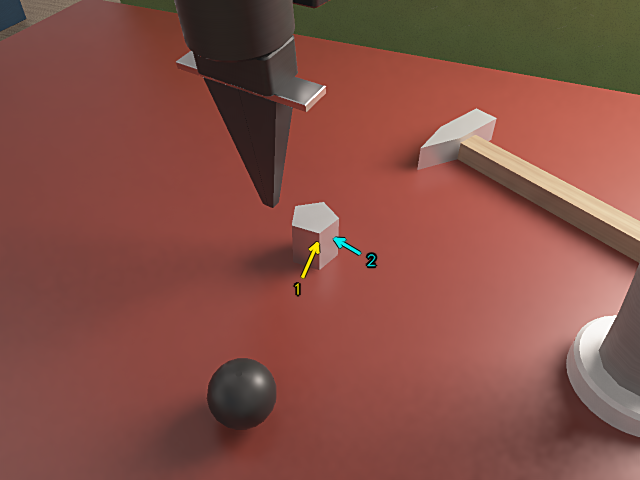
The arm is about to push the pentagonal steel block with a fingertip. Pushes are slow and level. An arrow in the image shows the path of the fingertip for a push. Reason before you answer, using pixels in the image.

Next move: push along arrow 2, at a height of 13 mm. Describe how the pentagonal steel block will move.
Center of mass: (313, 235)
Path: (359, 253) to (335, 239)
Looking along the push, its line passes 16 mm right of the center of mass.
Pushing on the right turns it counterclockwise.
Answer: It slides, and turns counterclockwise by about 20° (seen from above).
